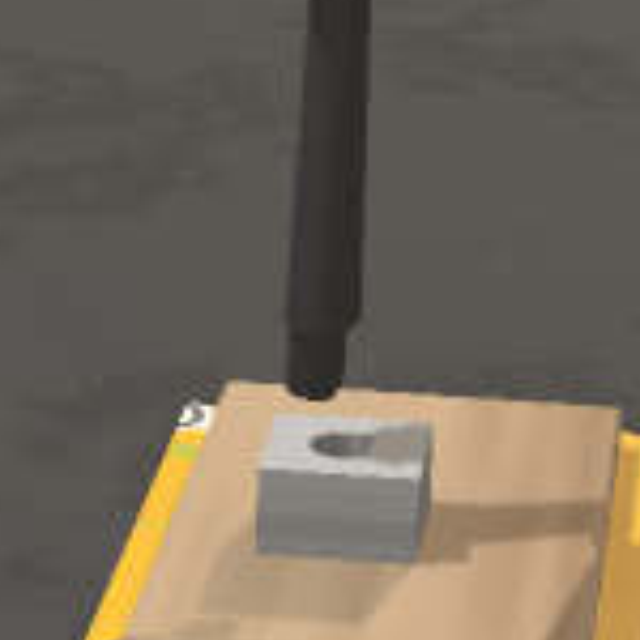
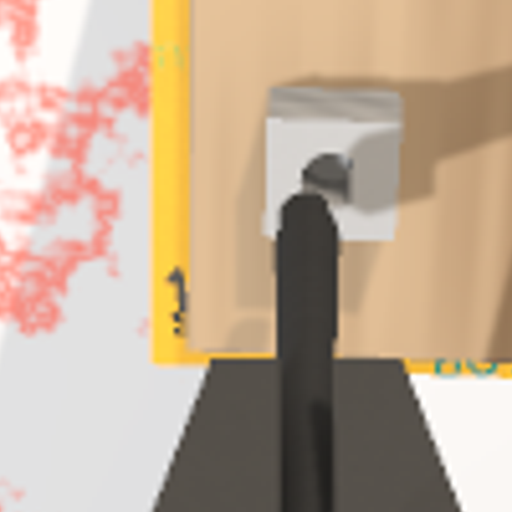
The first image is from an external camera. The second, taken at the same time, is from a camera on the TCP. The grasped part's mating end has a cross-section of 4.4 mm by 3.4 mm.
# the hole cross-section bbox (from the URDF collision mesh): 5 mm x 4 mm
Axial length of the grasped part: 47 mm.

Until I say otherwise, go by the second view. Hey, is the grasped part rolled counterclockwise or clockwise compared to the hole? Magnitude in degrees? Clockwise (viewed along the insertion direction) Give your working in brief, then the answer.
Across its tip, its midline runs from [285, 212] to [328, 218]
Matched to the hole, that would run from [284, 215] to [329, 216]
So it's rolled about 6° clockwise
Answer: Clockwise, 6 degrees
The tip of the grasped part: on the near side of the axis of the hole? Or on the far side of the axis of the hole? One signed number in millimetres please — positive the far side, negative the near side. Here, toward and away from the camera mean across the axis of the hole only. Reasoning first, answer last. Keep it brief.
The second view: tip at [306, 215], hole at [332, 180]
The first view: tip at [318, 391], hole at [347, 445]
Let g be the gap along the axis, d the offset away from the second view's camera, and s the offset to the right in the second view
s ≈ -1.9 mm
In the second view it looks 2.7 mm out along the axis: 0.46 g + 0.89 d + 0.01 s = 2.7
In the first view it looks 3.5 mm out along the axis: 0.94 g - 0.35 d - 0.03 s = 3.5
Solving: g = 4.0 mm, d = 1.0 mm
Answer: +1.0
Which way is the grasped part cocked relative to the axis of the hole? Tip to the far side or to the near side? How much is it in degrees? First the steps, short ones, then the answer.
If it were straight, the grasped part would be seen about 28° from end-on
It's seen about 26° from end-on
Its back end leans 28 - 26 = 2° to the near side, so its tip points to the far side
Answer: Far side, 2 degrees
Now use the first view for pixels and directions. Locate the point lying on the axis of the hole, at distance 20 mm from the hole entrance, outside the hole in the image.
[357, 151]
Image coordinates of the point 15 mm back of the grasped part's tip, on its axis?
[331, 166]
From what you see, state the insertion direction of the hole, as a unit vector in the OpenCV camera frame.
[-0.03, 0.91, 0.41]
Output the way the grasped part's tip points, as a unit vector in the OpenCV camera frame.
[-0.05, 0.92, 0.38]
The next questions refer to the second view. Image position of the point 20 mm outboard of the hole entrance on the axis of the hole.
[329, 308]
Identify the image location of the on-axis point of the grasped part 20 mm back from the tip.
[306, 341]
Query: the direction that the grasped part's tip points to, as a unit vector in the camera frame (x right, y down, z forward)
[0.00, -0.47, 0.88]
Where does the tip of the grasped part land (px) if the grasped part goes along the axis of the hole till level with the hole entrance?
[307, 191]
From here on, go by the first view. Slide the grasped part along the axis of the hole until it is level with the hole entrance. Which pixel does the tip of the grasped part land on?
[317, 449]
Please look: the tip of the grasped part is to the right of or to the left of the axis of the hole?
Left
